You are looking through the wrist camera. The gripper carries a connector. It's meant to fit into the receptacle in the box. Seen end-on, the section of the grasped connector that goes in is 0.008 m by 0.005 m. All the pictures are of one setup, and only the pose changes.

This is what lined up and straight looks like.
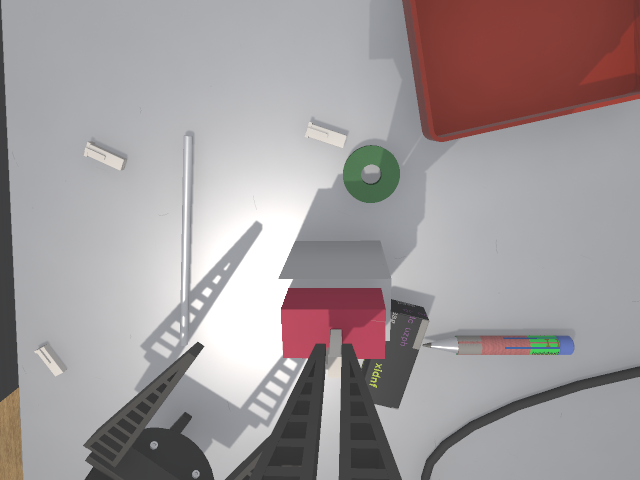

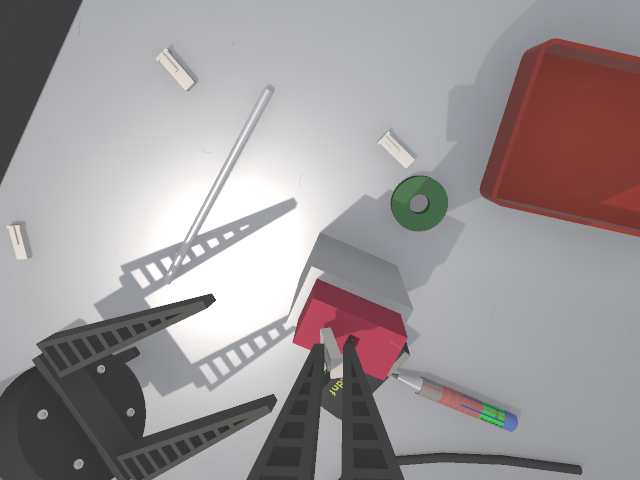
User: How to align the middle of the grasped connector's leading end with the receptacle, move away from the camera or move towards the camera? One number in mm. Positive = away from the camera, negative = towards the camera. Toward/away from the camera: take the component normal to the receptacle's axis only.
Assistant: 5.1
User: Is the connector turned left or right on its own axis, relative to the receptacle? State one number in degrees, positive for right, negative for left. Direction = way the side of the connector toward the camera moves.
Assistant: -25
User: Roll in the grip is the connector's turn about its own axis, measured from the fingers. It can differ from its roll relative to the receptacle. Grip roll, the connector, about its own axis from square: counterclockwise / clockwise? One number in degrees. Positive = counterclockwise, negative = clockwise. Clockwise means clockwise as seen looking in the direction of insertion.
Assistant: -1

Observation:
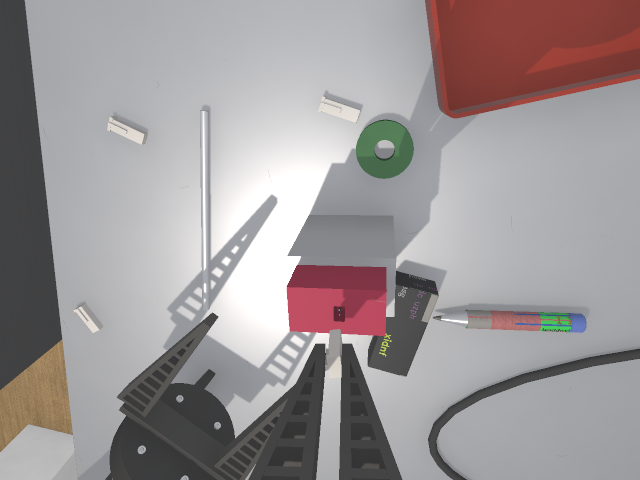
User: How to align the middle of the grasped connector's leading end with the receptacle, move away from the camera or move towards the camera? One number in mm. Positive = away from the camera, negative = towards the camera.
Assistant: -4.5
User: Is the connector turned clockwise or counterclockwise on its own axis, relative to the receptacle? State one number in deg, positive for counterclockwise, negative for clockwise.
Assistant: 6
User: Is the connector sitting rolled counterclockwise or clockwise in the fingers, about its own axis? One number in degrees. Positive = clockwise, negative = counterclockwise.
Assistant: -6

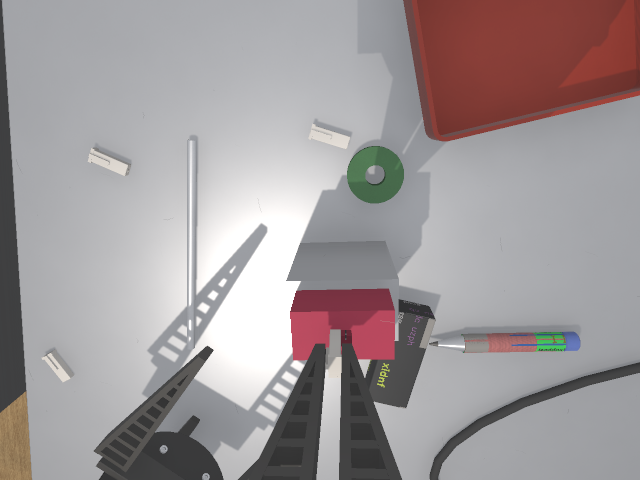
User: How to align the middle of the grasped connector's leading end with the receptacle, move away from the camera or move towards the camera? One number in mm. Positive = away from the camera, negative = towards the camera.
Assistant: 1.1
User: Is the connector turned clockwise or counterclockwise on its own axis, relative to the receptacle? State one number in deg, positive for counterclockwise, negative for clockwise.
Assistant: -1
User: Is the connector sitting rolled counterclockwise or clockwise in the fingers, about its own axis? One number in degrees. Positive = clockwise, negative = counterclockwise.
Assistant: 0
